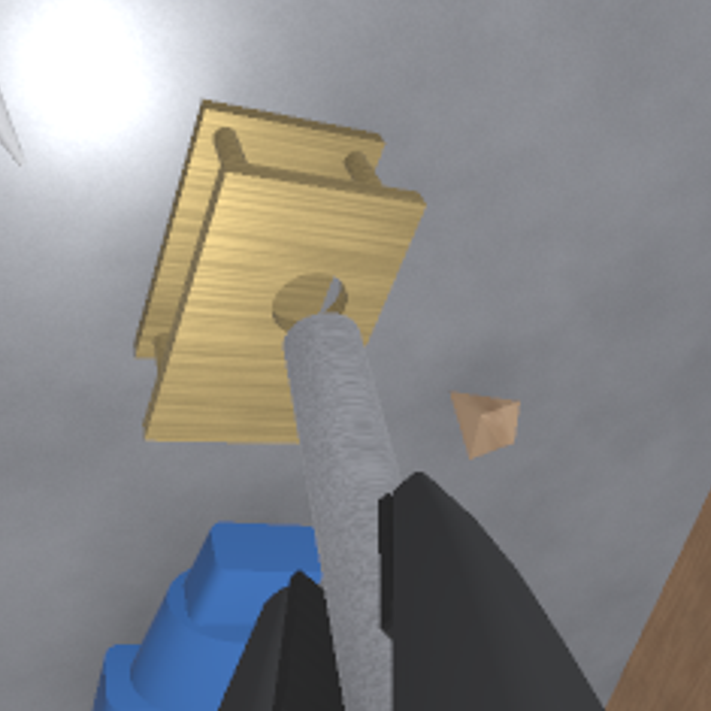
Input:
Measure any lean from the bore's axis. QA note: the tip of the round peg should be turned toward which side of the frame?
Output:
Left

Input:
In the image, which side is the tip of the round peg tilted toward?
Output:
Right

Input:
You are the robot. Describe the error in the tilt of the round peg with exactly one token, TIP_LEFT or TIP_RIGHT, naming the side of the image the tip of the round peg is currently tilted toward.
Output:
TIP_RIGHT

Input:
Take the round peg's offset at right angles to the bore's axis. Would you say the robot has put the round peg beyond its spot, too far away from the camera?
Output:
No
